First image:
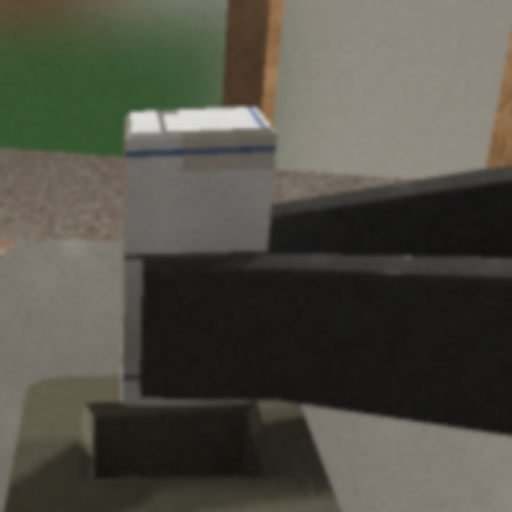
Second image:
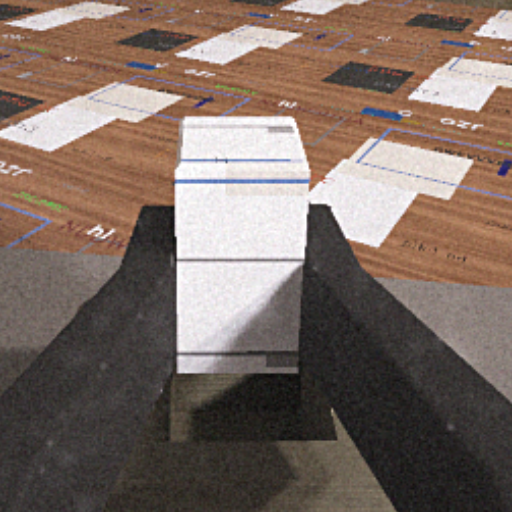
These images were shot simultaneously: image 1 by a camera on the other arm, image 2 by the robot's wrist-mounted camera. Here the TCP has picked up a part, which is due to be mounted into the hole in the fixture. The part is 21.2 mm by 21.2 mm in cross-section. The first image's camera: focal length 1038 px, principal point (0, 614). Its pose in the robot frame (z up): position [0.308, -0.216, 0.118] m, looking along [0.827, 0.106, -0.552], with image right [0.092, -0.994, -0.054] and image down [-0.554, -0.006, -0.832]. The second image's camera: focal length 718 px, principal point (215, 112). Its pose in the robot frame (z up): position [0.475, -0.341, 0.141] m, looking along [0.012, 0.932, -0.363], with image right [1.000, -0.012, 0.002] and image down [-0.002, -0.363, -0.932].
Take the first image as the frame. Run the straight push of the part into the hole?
Yes. It's lined up and straight, so guide it straight in.
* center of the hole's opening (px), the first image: (173, 436)
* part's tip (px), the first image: (183, 384)
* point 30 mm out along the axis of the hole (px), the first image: (180, 265)
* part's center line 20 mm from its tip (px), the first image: (189, 265)
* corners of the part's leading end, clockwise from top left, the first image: (126, 365), (235, 363), (247, 404), (127, 406)
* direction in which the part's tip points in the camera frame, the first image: [0.05, 0.84, 0.55]
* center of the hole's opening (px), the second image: (241, 376)
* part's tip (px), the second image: (235, 337)
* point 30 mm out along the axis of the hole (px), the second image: (243, 244)
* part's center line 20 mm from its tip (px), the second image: (237, 247)
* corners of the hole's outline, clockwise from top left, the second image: (171, 329), (304, 328), (325, 432), (164, 433)
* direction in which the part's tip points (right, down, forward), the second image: [-0.01, 0.93, 0.37]
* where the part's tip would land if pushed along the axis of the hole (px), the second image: (234, 381)
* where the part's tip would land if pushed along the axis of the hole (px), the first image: (181, 439)
